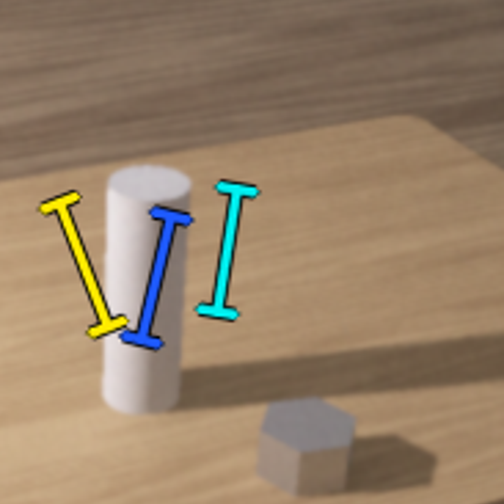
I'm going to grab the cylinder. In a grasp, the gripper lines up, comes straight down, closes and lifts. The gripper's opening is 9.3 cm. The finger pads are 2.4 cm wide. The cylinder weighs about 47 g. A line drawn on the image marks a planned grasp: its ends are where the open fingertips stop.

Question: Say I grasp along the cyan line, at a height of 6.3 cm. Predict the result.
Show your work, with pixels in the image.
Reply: Open fingertips: (217, 311) and (237, 189)
Way in: clear.
Between the pads: nothing. They close 0.2 cm to the side of it.
Answer: The fingers miss it, and close on air.
